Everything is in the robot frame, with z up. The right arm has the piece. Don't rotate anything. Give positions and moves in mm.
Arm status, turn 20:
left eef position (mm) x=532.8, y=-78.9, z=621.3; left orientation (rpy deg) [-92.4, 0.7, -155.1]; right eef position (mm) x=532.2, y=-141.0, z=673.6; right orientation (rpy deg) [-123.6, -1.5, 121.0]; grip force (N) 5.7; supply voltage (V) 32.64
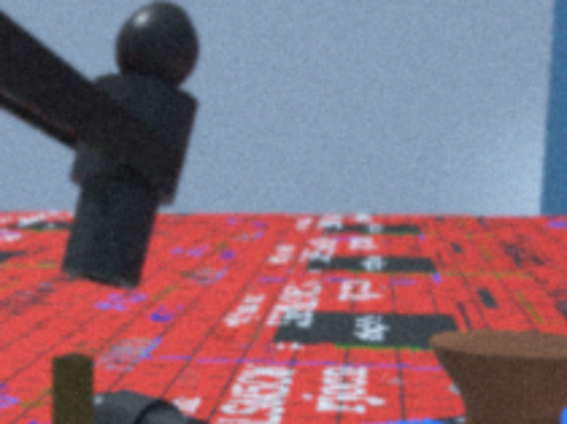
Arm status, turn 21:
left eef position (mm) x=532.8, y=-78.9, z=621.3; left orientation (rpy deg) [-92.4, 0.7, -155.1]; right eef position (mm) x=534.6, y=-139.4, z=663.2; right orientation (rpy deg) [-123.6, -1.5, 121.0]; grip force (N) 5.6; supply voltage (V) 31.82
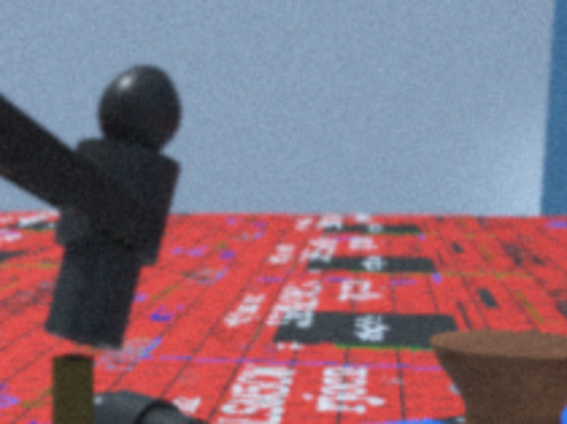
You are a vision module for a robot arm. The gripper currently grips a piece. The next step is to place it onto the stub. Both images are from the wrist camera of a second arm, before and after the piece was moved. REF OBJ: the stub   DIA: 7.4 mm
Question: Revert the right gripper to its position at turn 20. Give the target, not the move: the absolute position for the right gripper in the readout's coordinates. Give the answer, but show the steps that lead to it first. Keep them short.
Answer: Now at x=534.6, y=-139.4, z=663.2
Move by x=-2.4, y=-1.6, z=10.4
x: 534.6 - 2.4 = 532.2
y: -139.4 - 1.6 = -141.0
z: 663.2 + 10.4 = 673.6
So: x=532.2, y=-141.0, z=673.6
